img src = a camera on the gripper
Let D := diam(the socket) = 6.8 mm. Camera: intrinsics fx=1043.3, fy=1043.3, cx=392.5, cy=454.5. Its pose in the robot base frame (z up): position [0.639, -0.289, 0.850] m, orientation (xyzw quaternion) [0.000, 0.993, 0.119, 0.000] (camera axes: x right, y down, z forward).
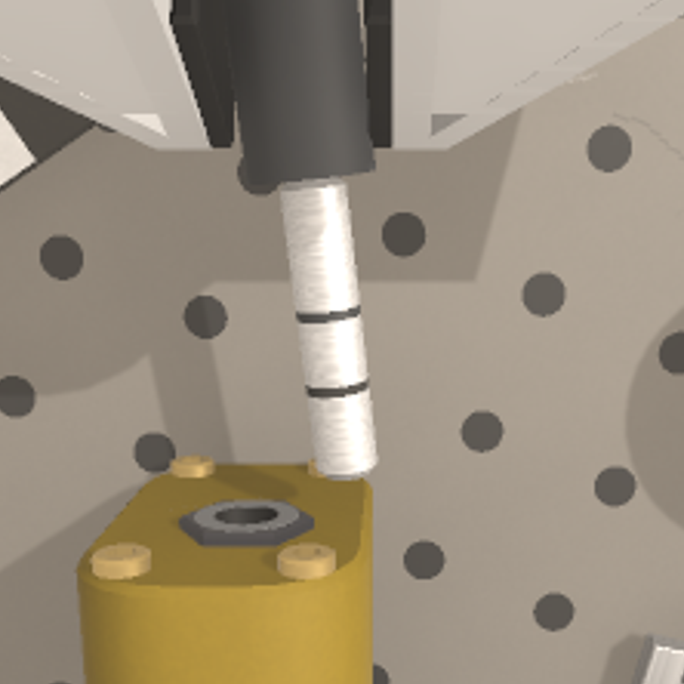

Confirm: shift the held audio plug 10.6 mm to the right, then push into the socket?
No. That move goes the wrong way. Swing the held audio plug's tail end 6 degrees to the right and 4 degrees away from the viewer, pivoting on its tip. Move the held audio plug 10.6 mm to the left. Then push it straight in.
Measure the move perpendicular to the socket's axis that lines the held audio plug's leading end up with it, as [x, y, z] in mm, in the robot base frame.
[10.6, 0.0, 0.8]
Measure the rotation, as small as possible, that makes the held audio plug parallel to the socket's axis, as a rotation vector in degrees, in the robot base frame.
[4, 0, -6]
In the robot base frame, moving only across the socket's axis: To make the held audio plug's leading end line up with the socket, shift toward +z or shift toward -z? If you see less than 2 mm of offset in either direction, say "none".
none
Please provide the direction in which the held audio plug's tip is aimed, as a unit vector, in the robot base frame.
[-0.10, 0.99, -0.07]
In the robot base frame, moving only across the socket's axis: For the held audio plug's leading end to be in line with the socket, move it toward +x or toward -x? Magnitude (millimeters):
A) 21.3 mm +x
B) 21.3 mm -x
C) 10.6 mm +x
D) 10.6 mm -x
C
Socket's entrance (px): x=246, y=515
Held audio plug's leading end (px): x=348, y=473
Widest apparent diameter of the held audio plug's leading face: 43 px
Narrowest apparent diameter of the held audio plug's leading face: 13 px
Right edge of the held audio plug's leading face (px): x=369, y=470
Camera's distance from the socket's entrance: 11.0 cm
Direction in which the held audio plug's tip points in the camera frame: [0.10, 0.95, 0.31]
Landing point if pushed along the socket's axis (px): x=348, y=513
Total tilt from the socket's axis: 7 degrees
